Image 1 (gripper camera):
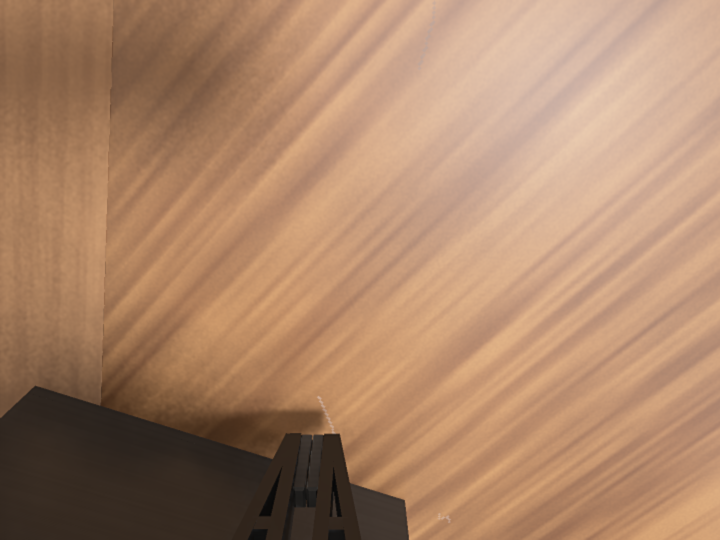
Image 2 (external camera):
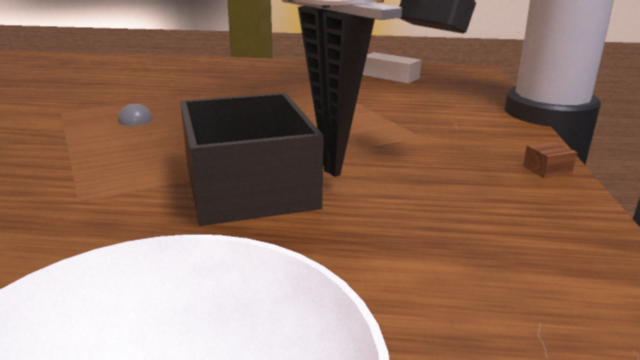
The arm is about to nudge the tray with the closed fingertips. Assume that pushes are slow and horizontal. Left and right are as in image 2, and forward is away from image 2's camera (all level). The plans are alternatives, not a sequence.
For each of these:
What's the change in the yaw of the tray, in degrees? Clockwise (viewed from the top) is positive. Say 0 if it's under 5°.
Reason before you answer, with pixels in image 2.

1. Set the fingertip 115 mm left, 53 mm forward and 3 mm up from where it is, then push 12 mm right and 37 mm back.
Center of mass: [247, 158]
Path: [190, 142] to [194, 160]
Looking along the push, its line passes 36 mm right of the center of mass.
Pushing on the right turns it counterclockwise.
Answer: -20

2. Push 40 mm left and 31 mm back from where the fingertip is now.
Center of mass: [247, 158]
Path: [332, 173] to [273, 192]
Looking along the push, its line passes 37 mm left of the center of mass.
Pushing on the left turns it clockwise.
Answer: 29

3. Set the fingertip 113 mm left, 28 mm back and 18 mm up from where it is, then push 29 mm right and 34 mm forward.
Center of mass: [247, 158]
Path: [162, 164] to [215, 145]
Looking along the push, its line passes 22 mm left of the center of mass.
Pushing on the left turns it clockwise.
Answer: 12

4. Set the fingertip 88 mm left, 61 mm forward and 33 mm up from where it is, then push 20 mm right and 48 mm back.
Center of mass: [247, 158]
Path: [222, 102] to [238, 122]
Looking along the push, its line passes 1 mm right of the center of mass.
That leaves almost no lever to turn it.
Answer: 0

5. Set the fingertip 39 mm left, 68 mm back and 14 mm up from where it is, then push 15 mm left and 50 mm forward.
Center of mass: [247, 158]
Path: [269, 198] to [253, 164]
Looking along the push, its line passes 1 mm right of the center of mass.
That leaves almost no lever to turn it.
Answer: 0

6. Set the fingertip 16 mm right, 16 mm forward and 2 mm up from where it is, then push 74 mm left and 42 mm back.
Center of mass: [247, 158]
Path: [353, 161] to [248, 185]
Looking along the push, its line passes 23 mm left of the center of mass.
Pushing on the left turns it clockwise.
Answer: 26
